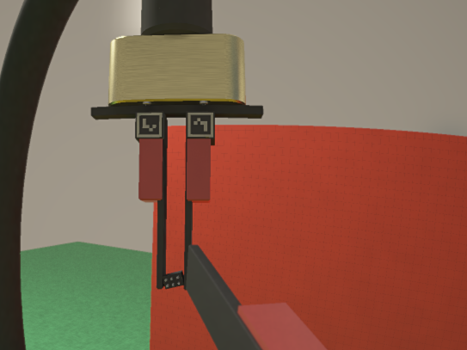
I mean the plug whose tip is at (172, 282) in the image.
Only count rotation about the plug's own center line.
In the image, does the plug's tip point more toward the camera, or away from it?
Toward
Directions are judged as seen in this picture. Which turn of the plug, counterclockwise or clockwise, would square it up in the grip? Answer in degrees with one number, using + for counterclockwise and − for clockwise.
-15
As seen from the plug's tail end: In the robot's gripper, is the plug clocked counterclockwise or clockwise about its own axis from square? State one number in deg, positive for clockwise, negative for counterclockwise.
+15
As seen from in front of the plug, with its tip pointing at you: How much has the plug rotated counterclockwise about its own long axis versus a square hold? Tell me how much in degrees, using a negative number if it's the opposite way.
+15
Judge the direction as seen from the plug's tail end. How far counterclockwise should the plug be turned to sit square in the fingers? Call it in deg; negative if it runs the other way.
+15
